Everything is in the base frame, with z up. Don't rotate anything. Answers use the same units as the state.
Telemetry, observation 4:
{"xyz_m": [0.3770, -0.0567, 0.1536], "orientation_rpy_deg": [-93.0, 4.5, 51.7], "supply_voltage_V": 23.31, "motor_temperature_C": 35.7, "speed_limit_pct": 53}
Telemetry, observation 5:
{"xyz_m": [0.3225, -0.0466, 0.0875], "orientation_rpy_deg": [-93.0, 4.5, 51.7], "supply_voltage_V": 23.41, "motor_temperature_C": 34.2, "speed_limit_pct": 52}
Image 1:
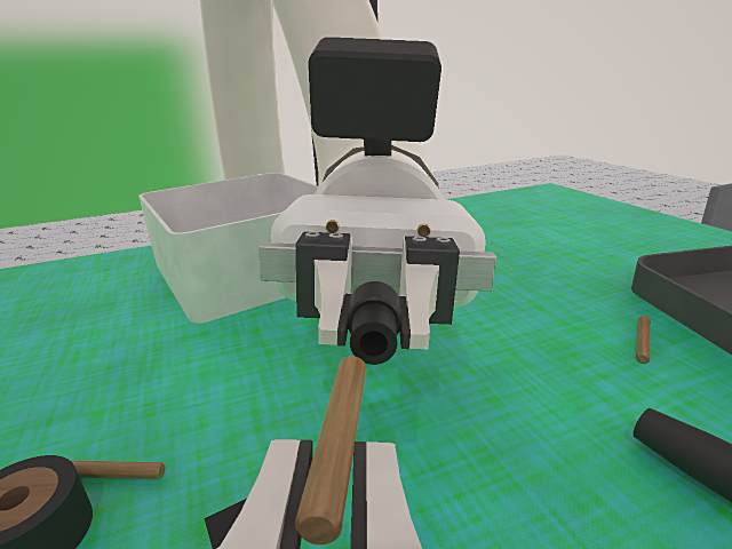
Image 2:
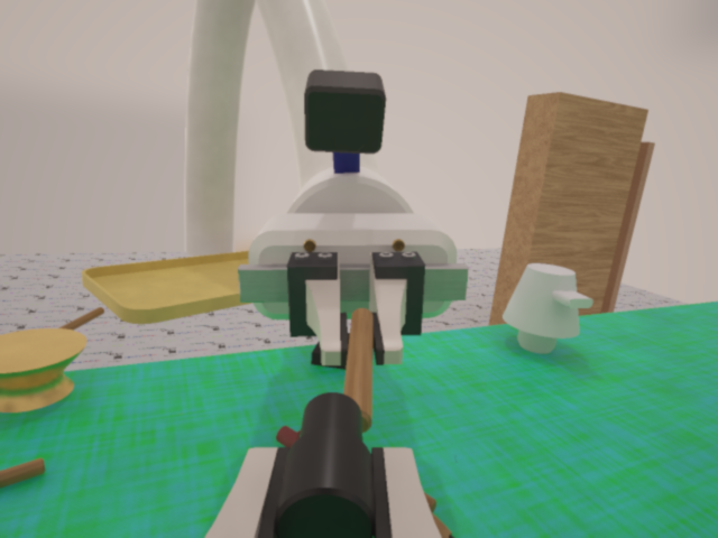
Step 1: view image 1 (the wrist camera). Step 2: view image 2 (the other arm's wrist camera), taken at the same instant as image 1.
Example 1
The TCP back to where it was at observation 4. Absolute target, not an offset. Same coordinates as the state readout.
[0.3770, -0.0567, 0.1536]
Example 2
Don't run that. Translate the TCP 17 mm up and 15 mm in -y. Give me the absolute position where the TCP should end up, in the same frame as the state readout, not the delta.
[0.3225, -0.0616, 0.1045]
